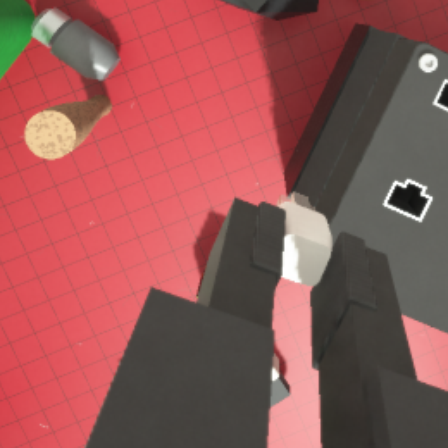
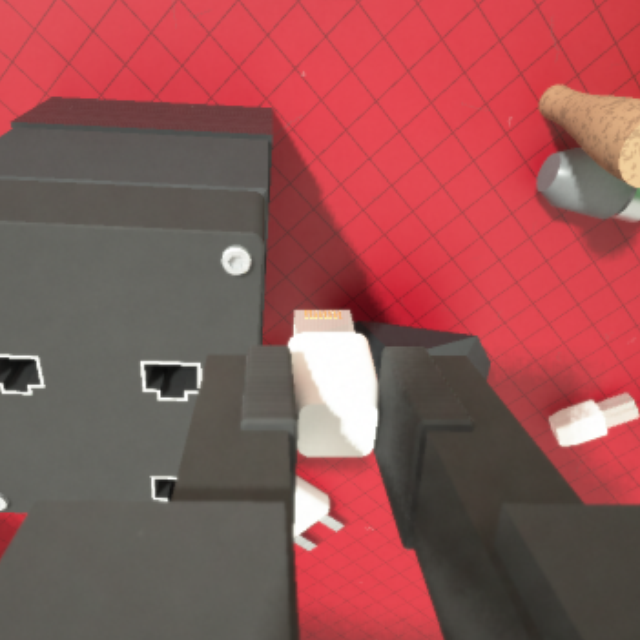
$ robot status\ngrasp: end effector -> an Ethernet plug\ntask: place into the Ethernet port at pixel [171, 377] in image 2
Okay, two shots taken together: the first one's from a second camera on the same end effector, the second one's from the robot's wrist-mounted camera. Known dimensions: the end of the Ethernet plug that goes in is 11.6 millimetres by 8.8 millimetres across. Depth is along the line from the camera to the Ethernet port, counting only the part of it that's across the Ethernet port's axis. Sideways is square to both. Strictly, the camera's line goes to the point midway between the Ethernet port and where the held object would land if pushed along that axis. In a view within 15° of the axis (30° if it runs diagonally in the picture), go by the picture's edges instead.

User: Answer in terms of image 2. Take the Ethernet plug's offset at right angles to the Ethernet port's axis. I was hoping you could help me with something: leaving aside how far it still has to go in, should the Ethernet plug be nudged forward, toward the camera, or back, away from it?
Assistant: back

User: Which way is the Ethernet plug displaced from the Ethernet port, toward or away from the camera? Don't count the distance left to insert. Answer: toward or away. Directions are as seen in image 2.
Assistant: toward
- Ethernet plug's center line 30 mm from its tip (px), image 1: [300, 250]
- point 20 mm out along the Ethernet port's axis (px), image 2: [158, 433]
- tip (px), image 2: [321, 323]
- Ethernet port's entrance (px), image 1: [407, 201]

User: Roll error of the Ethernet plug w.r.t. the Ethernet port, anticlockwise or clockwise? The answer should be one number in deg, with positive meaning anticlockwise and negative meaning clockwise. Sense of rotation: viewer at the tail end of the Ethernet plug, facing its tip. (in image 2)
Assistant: 3
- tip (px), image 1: [293, 209]
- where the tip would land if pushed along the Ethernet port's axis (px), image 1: [293, 207]
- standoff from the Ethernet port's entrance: 0.2 cm
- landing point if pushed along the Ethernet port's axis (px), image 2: [320, 319]
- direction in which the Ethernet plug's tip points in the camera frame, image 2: [0.01, -0.58, 0.81]
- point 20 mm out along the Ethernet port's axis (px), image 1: [425, 224]
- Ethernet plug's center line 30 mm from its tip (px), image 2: [333, 409]
